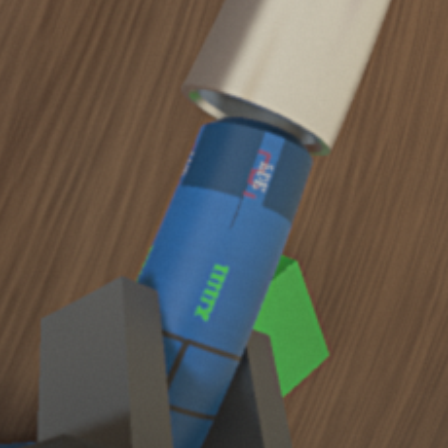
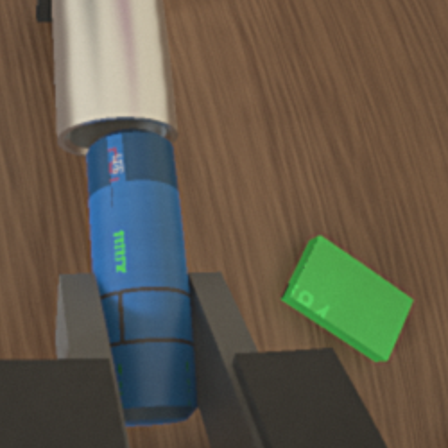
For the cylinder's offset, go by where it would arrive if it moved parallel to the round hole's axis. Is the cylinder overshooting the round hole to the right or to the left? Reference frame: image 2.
right

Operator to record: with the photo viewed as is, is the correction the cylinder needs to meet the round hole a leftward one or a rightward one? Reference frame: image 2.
Leftward

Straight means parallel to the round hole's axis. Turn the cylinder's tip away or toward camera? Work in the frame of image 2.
toward

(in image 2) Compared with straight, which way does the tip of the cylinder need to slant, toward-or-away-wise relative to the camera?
Toward the camera

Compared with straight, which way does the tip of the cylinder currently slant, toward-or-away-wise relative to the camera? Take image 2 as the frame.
Away from the camera
